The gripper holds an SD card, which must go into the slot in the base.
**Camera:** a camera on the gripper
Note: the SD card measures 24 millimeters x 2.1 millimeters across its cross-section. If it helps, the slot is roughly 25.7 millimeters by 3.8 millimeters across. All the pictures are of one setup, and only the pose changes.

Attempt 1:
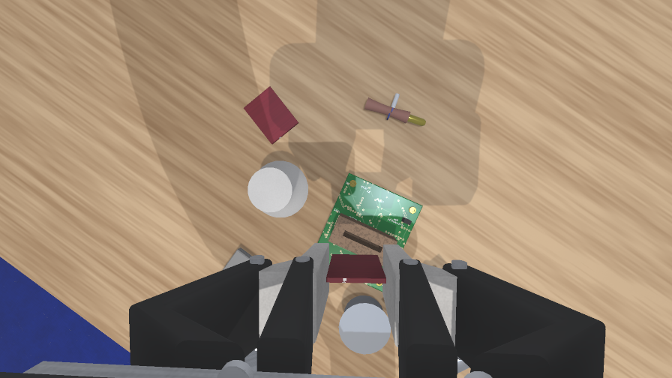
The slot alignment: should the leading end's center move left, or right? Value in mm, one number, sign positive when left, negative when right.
-4.9
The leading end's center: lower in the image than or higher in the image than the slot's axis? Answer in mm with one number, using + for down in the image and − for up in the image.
2.4
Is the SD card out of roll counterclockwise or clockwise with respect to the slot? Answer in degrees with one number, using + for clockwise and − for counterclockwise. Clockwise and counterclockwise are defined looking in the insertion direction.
-24
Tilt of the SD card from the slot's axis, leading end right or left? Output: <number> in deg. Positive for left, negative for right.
1
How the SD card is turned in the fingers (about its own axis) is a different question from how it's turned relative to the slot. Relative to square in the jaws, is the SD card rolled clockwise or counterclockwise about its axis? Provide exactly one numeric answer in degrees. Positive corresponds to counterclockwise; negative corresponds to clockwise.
0
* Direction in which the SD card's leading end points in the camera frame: [0.03, -0.03, 1.00]

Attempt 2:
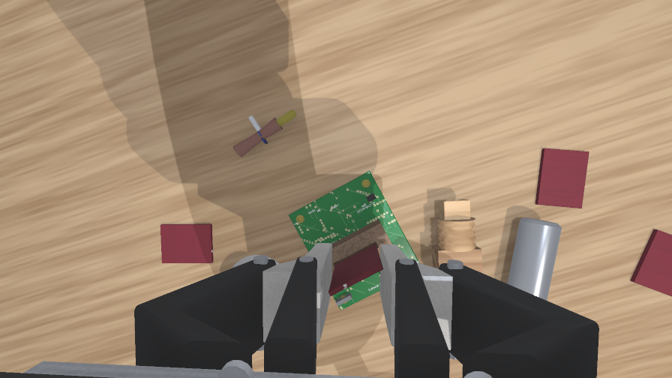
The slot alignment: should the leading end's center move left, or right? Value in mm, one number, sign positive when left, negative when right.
0.2
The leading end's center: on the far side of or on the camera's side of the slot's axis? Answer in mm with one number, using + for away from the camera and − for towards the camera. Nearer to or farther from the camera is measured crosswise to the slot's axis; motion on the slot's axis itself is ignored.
0.2
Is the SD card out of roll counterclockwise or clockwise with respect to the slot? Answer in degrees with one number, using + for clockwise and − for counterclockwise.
0
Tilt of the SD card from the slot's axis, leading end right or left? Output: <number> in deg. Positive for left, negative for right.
0
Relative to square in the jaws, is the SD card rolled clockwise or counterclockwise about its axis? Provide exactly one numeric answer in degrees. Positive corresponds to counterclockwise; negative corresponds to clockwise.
29
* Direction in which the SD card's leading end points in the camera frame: [0.05, -0.04, 1.00]

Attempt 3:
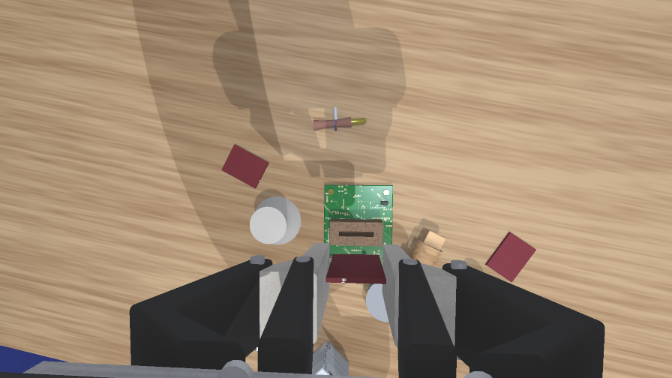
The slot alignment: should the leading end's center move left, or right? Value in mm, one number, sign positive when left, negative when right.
0.0
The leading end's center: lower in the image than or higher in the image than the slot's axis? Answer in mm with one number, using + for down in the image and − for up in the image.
0.0
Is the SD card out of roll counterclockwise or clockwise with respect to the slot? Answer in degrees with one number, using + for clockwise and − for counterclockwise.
0
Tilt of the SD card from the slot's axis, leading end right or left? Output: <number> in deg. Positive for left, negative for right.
0
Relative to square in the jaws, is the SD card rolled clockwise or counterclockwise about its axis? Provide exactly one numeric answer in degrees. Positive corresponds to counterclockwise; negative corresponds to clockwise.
0
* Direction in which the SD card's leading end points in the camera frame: [0.05, -0.04, 1.00]

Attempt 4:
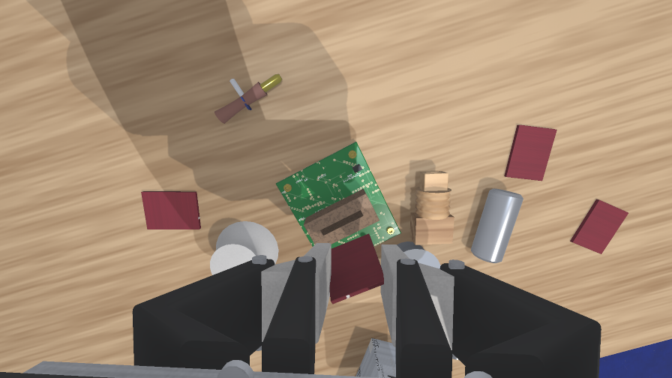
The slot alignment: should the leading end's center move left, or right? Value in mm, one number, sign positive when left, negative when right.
2.3
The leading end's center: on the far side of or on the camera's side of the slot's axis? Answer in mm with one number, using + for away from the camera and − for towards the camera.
6.5
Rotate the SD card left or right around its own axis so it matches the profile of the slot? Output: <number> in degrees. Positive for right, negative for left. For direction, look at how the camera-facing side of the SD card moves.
-4
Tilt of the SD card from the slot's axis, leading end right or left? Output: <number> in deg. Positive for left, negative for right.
3
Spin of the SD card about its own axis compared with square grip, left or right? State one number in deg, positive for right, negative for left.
-21
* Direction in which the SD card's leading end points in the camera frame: [-0.12, -0.43, 0.90]

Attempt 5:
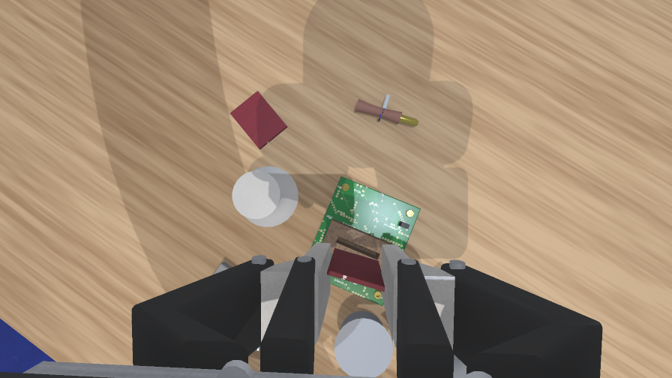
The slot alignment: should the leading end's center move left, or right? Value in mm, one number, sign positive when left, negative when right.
-1.3
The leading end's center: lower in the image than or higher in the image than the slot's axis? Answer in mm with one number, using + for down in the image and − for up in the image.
2.5
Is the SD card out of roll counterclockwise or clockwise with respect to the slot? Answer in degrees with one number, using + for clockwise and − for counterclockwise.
-6
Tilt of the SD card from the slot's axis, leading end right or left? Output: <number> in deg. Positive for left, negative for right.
-1
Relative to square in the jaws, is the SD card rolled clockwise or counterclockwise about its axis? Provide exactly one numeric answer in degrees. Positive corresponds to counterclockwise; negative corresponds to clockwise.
-15
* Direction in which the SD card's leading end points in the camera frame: [0.05, -0.04, 1.00]

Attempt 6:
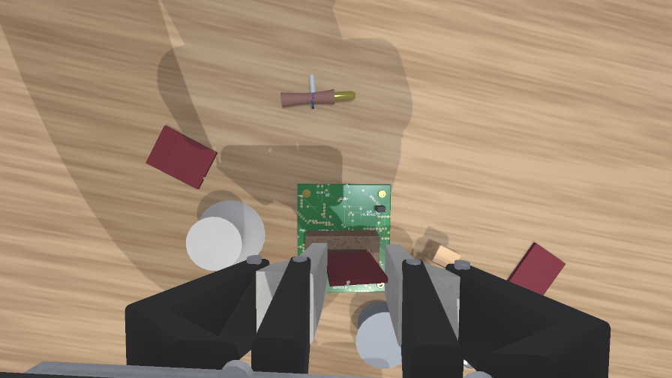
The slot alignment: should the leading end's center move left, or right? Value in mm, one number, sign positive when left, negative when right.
2.1
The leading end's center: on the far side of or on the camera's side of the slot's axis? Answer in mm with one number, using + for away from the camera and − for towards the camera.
0.7
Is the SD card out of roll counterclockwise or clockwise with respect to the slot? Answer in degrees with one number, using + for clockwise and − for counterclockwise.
0
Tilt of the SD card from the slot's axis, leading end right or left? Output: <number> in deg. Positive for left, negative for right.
6
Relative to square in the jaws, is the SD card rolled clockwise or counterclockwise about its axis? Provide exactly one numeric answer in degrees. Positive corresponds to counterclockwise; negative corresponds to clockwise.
0
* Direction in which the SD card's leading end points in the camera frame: [-0.15, -0.09, 0.98]

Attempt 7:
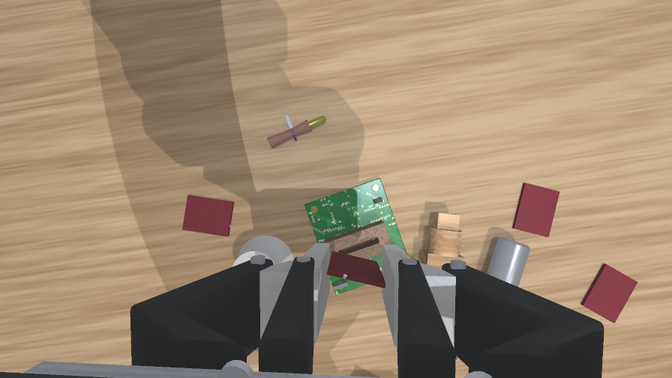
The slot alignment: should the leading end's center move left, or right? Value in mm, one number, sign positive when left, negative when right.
-3.7
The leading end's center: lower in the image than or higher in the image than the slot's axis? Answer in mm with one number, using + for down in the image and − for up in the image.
1.1
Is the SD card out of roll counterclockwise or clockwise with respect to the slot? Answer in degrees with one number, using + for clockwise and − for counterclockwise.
32
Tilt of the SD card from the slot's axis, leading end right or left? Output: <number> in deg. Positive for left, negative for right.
0
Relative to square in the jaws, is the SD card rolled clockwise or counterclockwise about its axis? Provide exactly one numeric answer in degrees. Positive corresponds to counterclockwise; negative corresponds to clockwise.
-12
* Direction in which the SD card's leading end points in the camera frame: [0.01, 0.01, 1.00]

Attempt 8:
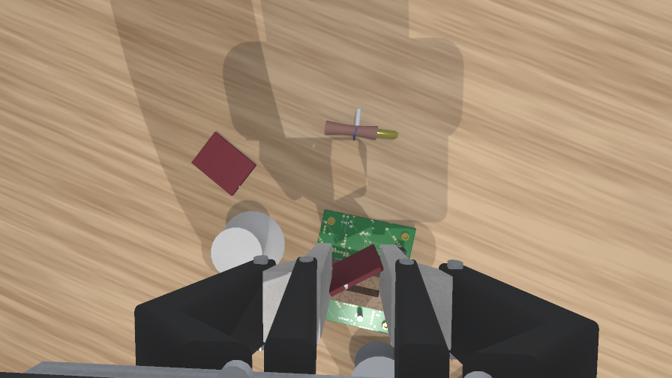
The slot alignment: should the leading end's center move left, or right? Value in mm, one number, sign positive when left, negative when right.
-0.9
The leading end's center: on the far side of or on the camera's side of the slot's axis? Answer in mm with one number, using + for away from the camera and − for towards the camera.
-18.1
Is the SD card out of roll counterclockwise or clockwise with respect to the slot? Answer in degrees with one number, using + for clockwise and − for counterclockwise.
-39
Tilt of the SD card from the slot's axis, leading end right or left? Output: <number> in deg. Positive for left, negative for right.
2
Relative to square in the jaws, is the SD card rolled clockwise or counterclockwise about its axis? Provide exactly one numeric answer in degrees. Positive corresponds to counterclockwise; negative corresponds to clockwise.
28
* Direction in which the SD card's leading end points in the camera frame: [0.01, -0.06, 1.00]
